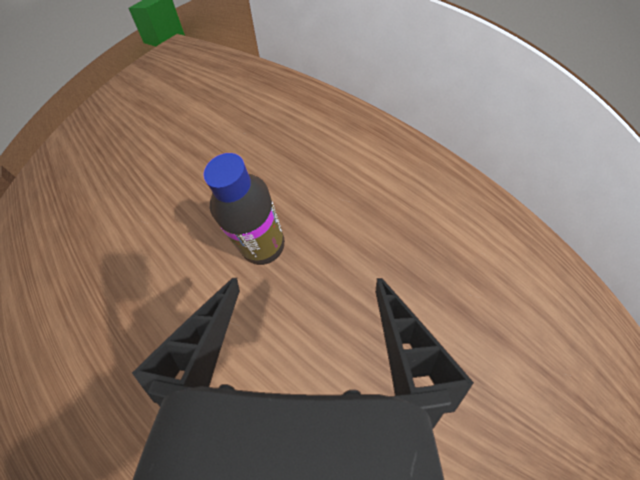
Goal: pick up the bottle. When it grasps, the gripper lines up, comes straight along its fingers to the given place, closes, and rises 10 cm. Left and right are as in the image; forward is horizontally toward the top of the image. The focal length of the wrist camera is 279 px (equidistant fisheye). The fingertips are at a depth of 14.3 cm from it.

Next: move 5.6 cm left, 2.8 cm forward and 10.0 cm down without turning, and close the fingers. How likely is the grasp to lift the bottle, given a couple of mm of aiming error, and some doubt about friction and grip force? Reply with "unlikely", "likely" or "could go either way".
unlikely
